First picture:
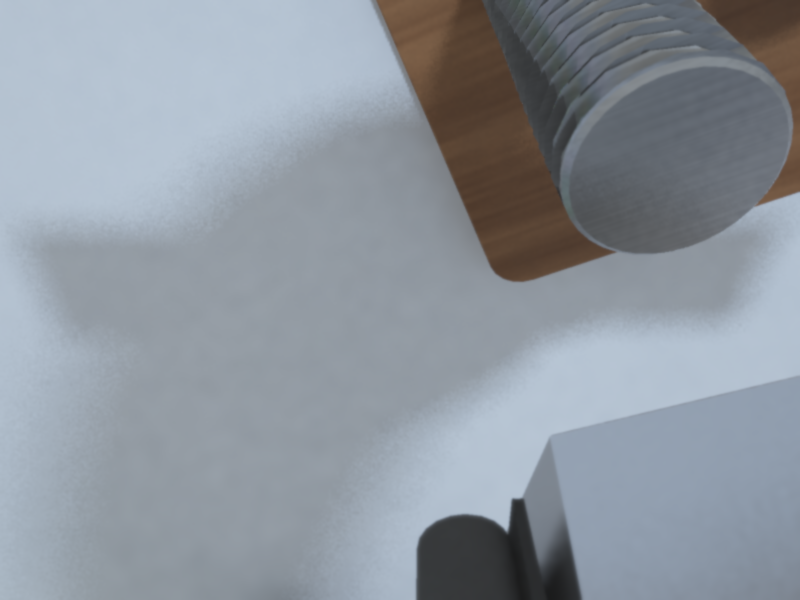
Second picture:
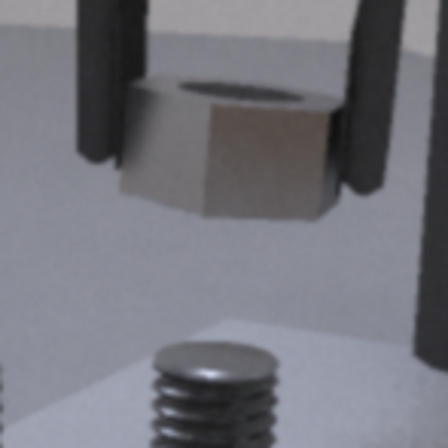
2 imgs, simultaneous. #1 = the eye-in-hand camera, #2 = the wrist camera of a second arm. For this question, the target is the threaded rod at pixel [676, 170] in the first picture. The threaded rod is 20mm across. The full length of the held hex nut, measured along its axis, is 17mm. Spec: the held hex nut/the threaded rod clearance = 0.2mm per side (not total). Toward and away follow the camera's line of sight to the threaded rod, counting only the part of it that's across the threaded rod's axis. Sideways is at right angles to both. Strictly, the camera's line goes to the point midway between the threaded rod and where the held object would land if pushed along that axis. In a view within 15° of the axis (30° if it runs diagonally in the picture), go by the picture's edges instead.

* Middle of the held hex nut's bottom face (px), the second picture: [232, 198]
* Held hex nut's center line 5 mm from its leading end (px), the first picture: [729, 574]
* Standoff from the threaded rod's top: 21 mm
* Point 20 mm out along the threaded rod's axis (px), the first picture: [785, 340]
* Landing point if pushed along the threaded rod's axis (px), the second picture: [226, 324]
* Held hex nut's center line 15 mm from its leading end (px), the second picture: [240, 104]
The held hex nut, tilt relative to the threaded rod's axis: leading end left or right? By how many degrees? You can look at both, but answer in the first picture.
Right, 2°
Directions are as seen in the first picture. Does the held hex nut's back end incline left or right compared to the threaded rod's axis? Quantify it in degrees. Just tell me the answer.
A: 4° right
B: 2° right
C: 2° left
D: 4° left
C
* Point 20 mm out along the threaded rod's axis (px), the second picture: [222, 226]
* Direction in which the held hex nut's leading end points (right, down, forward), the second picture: [-0.11, 0.94, 0.31]
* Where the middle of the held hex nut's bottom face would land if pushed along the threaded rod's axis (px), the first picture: [632, 334]
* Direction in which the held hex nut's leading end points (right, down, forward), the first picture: [0.00, -0.67, 0.74]
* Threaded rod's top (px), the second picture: [216, 355]
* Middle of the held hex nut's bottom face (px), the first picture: [707, 516]
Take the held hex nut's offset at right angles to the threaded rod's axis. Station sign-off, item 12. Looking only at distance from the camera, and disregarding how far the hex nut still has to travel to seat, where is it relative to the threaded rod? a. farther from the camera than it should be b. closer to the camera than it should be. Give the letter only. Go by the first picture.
a
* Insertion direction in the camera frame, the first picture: [-0.05, -0.68, 0.73]
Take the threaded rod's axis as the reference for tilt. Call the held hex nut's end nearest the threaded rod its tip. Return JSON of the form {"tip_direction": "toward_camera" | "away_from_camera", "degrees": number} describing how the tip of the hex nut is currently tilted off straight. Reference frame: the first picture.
{"tip_direction": "away_from_camera", "degrees": 2}
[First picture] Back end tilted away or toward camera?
toward
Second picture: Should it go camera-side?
Yes.
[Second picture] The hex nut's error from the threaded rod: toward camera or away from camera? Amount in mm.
Away from camera, 20 mm.
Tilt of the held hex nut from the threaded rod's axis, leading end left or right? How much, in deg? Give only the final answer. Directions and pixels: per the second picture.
Left, 2°
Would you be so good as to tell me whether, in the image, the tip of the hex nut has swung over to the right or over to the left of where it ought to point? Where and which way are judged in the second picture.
It has swung 2° over to the left.
